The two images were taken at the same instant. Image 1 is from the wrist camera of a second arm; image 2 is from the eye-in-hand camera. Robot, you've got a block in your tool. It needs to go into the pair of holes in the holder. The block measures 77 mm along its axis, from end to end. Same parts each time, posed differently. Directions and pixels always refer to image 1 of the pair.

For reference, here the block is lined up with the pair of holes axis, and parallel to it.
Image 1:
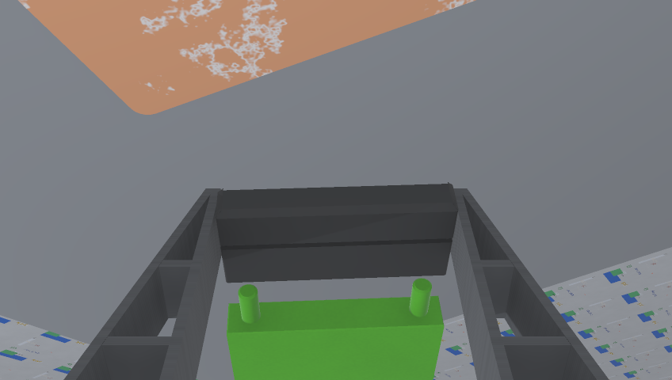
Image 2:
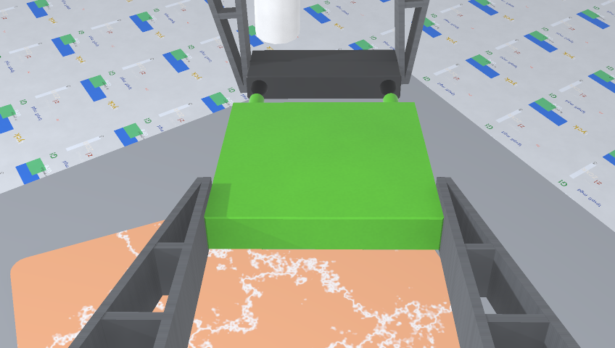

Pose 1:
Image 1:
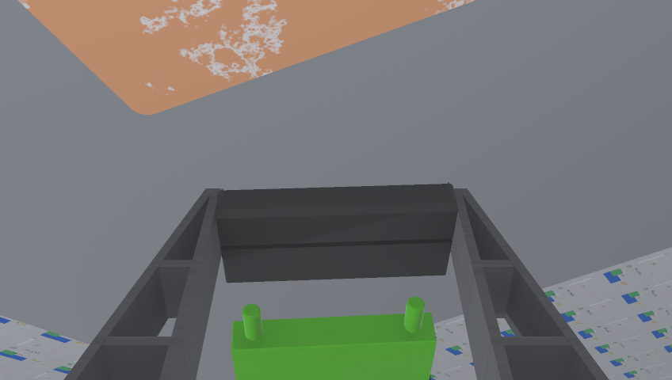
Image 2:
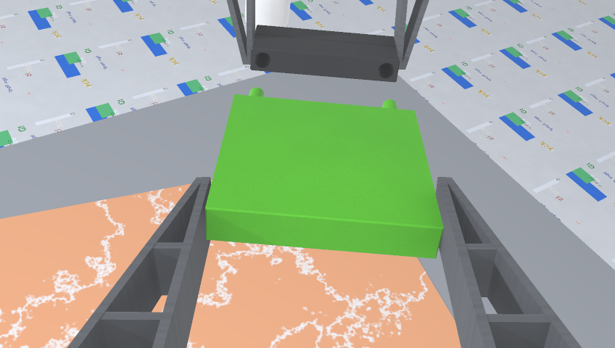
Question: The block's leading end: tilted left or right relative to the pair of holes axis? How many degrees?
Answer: 0°
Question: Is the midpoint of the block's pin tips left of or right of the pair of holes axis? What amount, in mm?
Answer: Left, 0.4 mm
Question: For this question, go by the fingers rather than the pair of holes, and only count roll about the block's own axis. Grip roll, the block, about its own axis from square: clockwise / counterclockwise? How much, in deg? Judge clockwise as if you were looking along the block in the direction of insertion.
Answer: Clockwise, 6°
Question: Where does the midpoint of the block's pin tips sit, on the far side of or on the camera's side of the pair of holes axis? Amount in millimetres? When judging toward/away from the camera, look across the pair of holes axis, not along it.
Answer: Far side, 3.1 mm

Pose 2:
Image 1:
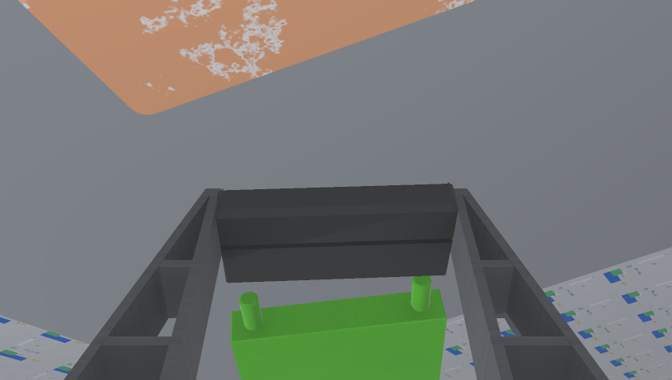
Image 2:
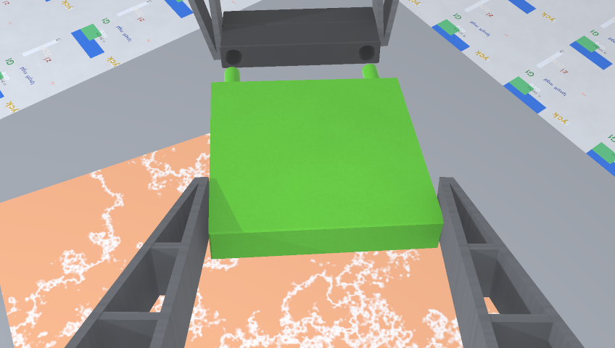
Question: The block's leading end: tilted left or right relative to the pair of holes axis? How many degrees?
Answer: Left, 3°
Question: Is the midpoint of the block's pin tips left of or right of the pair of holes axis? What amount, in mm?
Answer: 0.0 mm
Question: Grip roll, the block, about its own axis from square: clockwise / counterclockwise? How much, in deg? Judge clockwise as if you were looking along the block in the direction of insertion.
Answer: Clockwise, 3°
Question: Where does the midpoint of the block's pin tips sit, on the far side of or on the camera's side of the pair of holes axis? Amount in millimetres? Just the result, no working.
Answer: Camera's side, 0.1 mm

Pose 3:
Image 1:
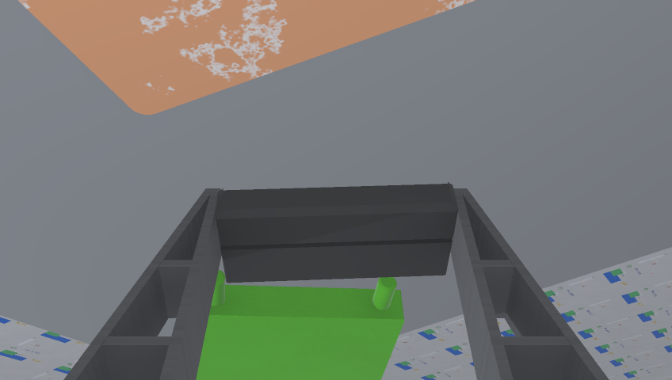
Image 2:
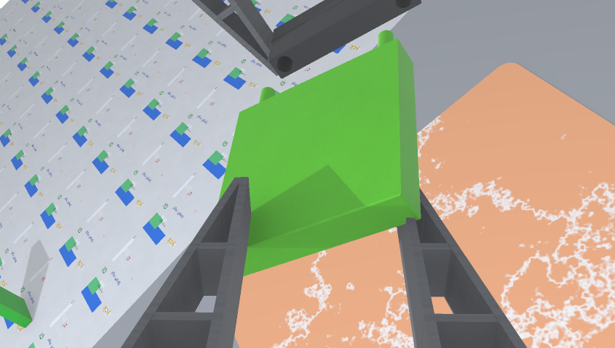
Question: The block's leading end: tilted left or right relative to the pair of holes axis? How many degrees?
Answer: Right, 6°
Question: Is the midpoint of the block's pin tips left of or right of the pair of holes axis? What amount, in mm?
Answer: Left, 8.9 mm
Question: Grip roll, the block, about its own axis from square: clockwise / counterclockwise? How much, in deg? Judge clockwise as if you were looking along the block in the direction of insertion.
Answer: Counterclockwise, 32°
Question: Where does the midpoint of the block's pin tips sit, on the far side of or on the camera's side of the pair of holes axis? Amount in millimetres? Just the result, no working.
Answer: Far side, 3.2 mm

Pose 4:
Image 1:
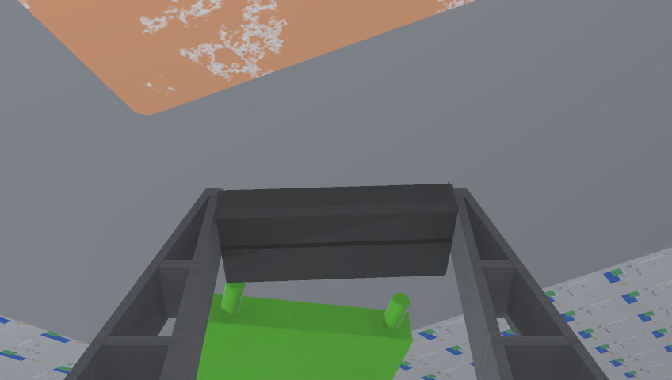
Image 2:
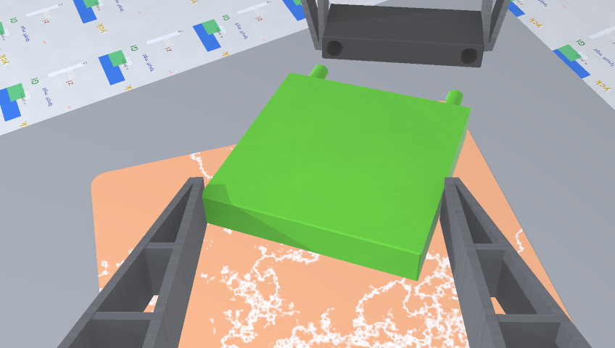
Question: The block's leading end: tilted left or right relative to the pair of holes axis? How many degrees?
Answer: Right, 13°
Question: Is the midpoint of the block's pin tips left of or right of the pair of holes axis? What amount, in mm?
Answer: Left, 4.1 mm
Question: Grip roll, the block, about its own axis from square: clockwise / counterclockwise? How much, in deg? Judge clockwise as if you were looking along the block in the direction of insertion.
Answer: 0°
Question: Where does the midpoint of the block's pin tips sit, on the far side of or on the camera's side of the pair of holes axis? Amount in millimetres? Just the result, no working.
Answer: Far side, 2.9 mm

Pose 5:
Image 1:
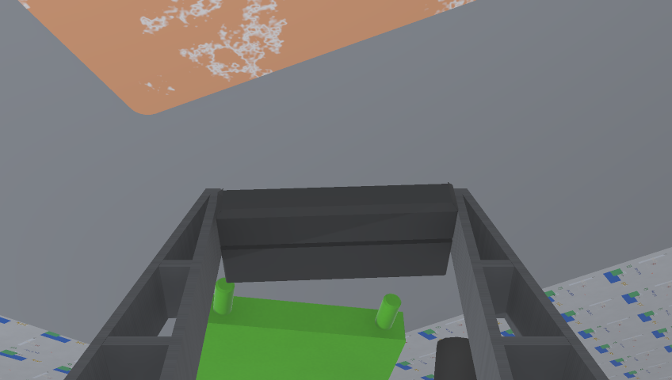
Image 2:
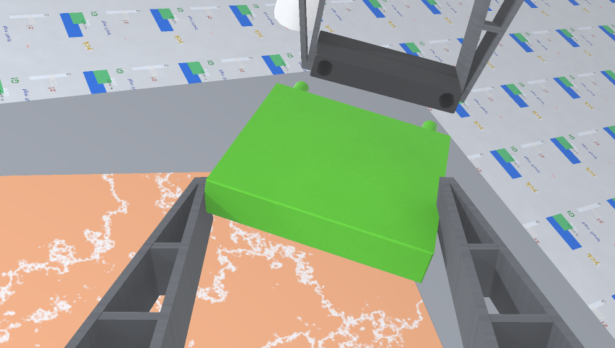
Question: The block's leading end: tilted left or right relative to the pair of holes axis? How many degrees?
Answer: Right, 10°
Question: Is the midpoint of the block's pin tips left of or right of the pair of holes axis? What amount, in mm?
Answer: Left, 7.0 mm
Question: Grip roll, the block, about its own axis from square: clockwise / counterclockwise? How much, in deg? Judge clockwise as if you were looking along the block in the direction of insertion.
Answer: Clockwise, 13°
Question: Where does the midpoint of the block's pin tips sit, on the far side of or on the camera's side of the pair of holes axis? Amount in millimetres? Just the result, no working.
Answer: Far side, 3.2 mm
